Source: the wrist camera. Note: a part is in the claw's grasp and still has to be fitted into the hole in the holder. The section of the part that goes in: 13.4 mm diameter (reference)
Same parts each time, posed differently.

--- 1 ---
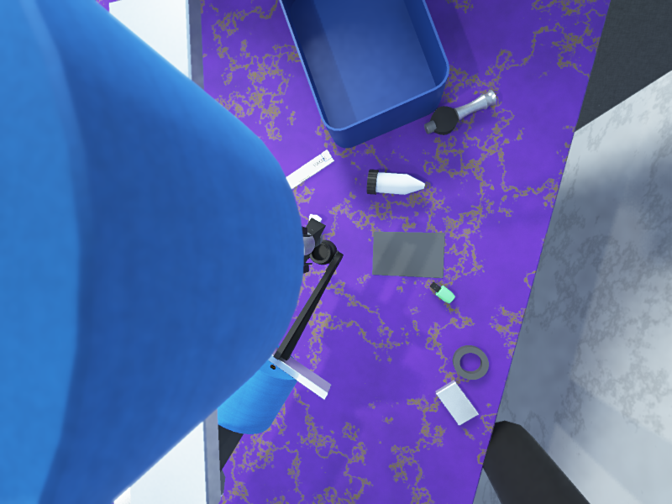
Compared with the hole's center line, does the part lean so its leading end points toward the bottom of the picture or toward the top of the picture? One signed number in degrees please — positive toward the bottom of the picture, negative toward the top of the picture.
-7
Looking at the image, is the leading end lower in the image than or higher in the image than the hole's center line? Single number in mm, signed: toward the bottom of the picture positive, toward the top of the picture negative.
-11.9
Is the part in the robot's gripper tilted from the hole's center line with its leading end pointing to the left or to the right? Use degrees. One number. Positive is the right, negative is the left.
-3
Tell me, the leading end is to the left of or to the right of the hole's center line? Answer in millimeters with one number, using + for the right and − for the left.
-1.1

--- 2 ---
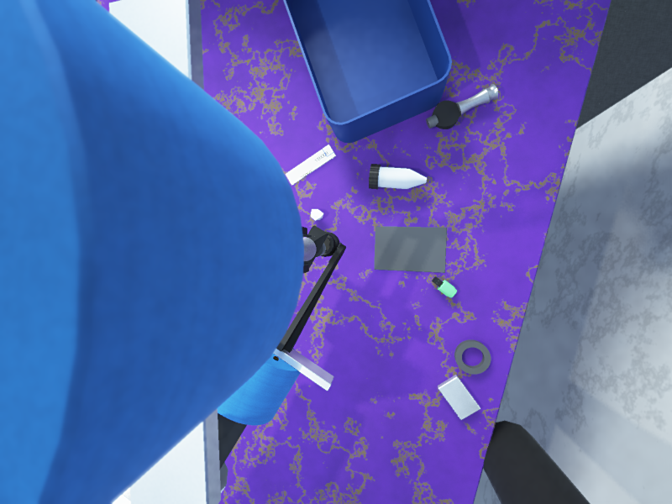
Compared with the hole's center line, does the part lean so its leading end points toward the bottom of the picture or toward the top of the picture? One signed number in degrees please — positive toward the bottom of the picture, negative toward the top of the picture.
-1
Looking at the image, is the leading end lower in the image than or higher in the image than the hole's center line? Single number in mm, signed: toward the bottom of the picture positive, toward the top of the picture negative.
+3.6
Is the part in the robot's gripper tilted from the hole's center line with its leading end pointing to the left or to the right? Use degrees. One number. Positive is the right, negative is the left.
-1
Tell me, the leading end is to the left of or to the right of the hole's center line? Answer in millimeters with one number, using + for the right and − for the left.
-1.0

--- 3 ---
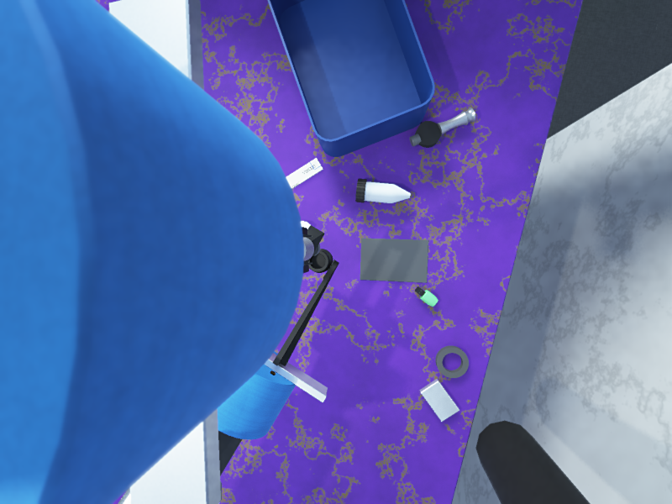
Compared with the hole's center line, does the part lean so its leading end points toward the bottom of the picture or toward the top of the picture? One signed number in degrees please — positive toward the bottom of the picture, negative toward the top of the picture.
-1
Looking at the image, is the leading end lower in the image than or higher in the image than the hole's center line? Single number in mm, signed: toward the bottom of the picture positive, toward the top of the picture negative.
-11.8
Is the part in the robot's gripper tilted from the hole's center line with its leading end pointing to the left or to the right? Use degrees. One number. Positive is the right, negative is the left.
-1
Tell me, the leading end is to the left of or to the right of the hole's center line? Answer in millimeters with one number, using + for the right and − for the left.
-0.7

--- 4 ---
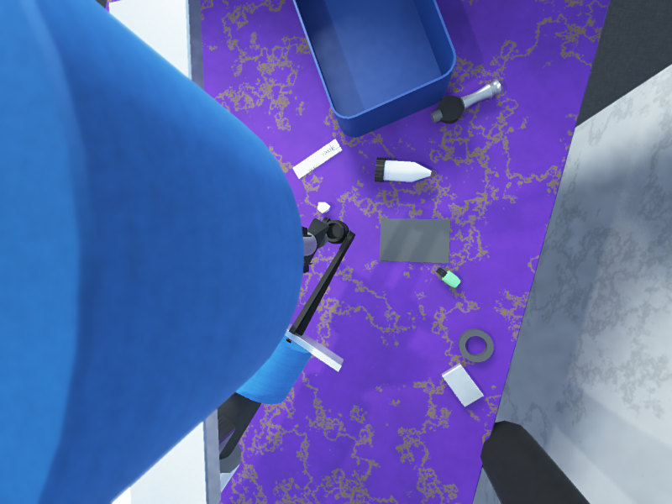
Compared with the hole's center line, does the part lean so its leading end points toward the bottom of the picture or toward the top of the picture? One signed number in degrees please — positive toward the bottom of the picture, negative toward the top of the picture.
-7
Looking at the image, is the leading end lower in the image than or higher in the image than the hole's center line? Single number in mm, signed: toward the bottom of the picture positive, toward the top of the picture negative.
+7.2
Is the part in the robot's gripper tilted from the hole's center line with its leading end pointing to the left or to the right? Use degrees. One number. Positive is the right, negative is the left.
+1
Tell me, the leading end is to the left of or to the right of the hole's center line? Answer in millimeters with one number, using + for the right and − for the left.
-5.9

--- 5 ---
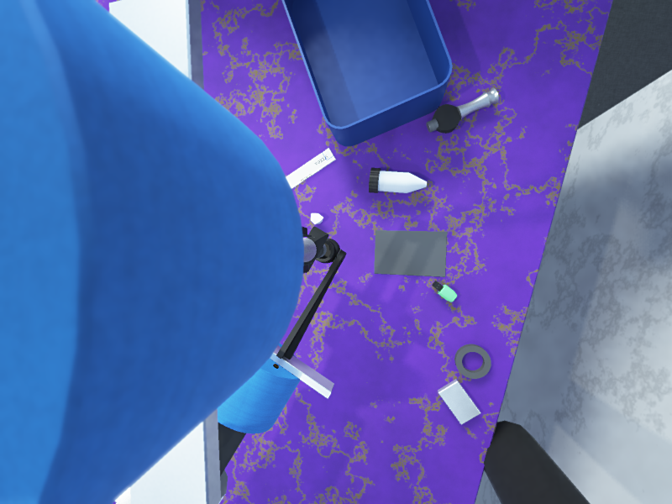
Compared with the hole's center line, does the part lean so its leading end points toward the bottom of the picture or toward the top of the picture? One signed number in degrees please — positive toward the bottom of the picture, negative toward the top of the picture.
0
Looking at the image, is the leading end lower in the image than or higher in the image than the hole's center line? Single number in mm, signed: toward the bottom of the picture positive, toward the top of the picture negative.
-1.2
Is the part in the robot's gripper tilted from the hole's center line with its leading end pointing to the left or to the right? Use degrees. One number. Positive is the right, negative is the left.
0
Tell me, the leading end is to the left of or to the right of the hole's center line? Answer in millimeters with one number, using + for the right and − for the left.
-1.1

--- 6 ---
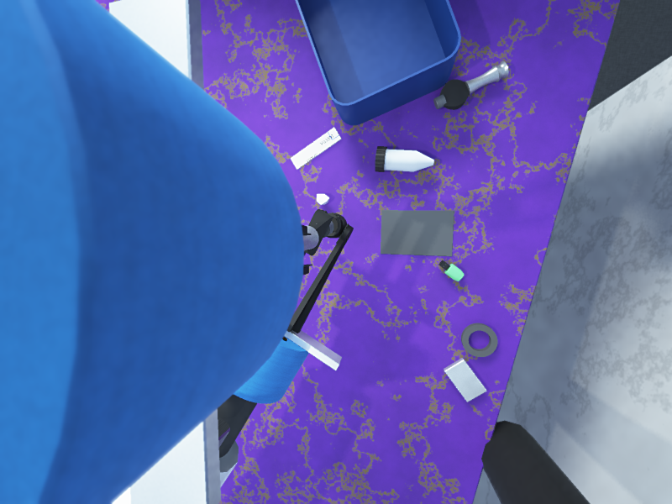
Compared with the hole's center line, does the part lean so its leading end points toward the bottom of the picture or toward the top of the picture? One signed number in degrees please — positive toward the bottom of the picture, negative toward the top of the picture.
-13
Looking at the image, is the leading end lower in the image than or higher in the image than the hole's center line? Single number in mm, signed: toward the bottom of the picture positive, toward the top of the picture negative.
+1.8
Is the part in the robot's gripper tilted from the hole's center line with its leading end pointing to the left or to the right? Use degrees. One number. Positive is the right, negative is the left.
+6
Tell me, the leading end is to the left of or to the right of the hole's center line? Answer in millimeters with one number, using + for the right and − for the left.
+0.1

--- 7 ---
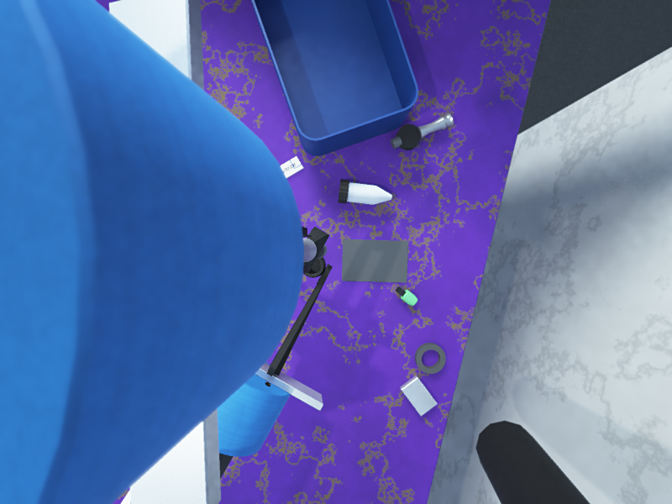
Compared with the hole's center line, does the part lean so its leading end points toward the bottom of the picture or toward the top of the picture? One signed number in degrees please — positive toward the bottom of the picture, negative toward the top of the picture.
+1
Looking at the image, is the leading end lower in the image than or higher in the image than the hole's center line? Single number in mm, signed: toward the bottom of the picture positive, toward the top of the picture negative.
-14.1
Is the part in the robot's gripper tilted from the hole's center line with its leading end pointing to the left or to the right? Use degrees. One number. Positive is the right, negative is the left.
+13
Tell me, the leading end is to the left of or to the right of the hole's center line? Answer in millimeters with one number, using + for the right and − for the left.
+6.0
